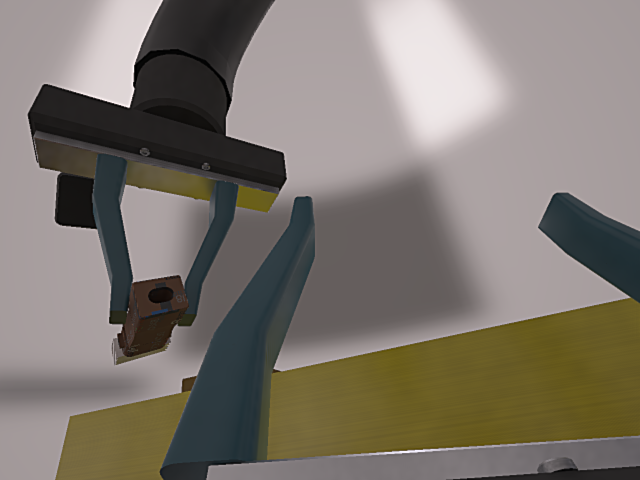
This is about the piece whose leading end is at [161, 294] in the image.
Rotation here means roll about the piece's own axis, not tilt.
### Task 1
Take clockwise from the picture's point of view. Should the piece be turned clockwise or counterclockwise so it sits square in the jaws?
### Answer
Clockwise
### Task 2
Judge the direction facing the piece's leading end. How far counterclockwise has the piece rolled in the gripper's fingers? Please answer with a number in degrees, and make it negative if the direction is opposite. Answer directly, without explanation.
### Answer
19
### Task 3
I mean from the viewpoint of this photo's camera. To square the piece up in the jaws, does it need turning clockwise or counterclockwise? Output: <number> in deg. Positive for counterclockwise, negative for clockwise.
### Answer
-19
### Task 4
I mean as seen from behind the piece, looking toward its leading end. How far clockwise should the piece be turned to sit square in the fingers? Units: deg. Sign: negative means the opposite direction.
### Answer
-19
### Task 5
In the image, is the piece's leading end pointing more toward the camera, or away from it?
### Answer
Toward
